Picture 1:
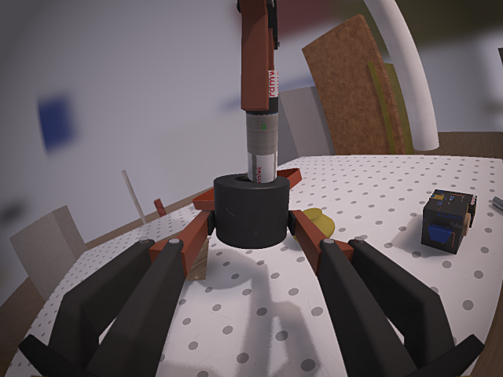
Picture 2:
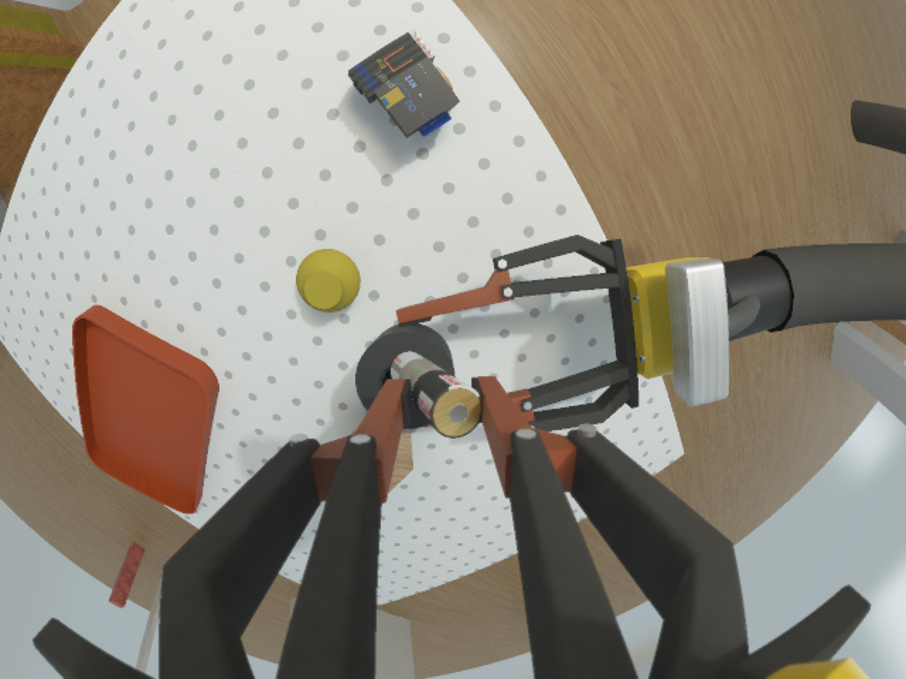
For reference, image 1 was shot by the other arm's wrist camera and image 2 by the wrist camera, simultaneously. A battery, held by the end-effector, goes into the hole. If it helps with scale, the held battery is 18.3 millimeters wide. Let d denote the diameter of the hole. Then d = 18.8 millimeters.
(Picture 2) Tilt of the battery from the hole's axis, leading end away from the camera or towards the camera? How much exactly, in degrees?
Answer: away, 7.7°

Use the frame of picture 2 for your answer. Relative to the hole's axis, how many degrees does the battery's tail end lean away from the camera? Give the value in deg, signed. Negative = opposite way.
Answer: -7.7

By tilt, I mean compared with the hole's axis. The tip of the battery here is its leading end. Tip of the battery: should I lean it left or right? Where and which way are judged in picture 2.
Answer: Right.

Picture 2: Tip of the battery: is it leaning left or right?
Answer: Left.

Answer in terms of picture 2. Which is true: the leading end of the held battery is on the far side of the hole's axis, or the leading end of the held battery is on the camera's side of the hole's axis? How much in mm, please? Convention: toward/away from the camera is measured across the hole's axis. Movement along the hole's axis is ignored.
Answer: camera's side, 9.9 mm

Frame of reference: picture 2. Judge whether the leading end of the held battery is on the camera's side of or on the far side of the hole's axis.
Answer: camera's side

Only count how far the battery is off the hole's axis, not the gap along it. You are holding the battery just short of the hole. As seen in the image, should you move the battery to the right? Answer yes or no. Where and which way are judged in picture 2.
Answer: No
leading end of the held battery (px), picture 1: [262, 176]
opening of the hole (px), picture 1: [250, 178]
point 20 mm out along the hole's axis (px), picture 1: [250, 148]
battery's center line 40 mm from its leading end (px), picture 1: [261, 114]
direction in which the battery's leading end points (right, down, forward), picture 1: [0.03, 0.85, 0.52]
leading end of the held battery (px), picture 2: [409, 370]
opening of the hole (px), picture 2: [399, 385]
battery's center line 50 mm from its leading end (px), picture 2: [442, 399]
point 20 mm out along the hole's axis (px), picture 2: [395, 398]
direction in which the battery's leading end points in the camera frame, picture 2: [-0.35, -0.13, 0.93]
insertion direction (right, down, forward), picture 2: [-0.04, -0.17, 0.98]
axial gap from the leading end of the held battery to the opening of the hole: 2.8 mm
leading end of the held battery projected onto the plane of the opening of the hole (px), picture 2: [409, 368]
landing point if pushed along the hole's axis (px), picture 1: [262, 180]

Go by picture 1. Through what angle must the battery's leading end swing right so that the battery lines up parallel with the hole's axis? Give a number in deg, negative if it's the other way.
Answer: -1.5

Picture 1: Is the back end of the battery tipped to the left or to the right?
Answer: left
